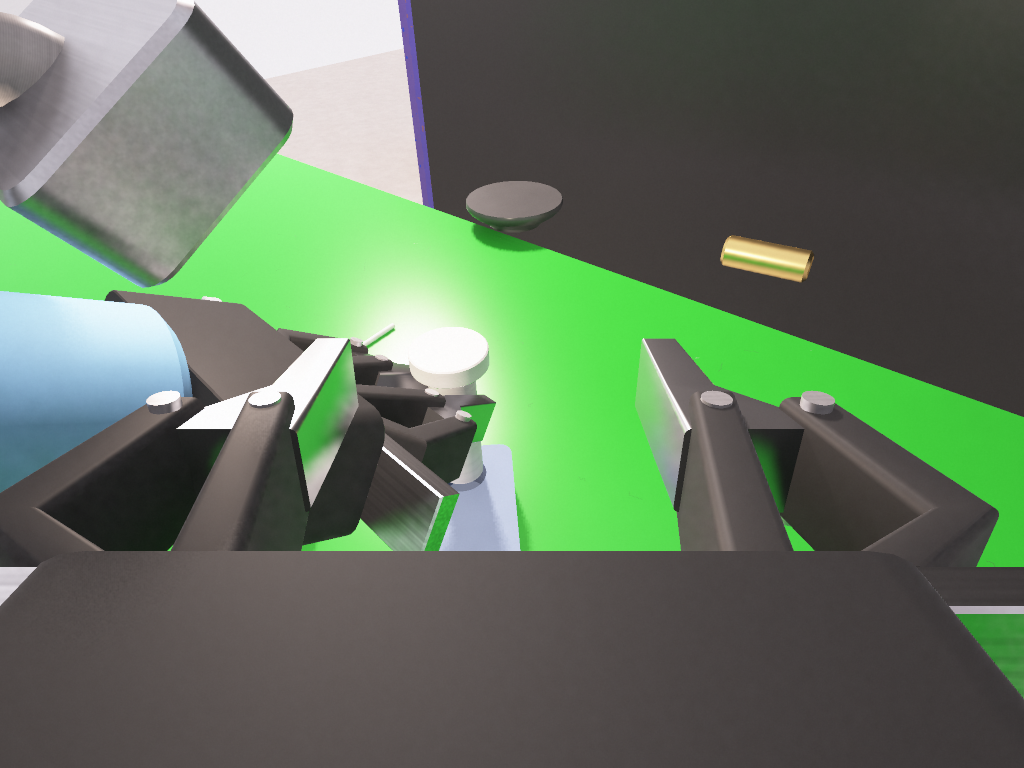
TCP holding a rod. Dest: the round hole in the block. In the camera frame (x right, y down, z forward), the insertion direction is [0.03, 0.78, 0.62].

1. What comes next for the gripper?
It's lined up and straight, so push it straight in.
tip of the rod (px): [461, 468]
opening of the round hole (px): [462, 473]
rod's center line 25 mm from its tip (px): [456, 420]
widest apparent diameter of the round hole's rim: 48 px
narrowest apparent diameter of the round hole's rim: 35 px
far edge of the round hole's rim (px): [460, 456]
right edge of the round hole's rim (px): [486, 470]
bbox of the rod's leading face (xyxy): [440, 453, 483, 484]
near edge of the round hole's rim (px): [464, 491]
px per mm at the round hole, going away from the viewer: 1.8

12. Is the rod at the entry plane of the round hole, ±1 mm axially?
no
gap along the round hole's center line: 3 mm
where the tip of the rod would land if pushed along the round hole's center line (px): [462, 473]
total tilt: 0.0°
